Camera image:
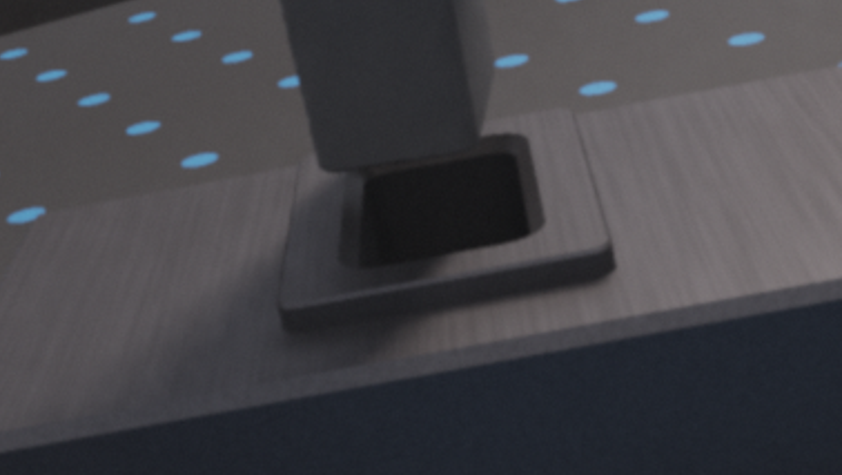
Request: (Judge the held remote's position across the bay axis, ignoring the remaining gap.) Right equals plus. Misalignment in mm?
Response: -1 mm

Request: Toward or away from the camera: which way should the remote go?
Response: Toward the camera
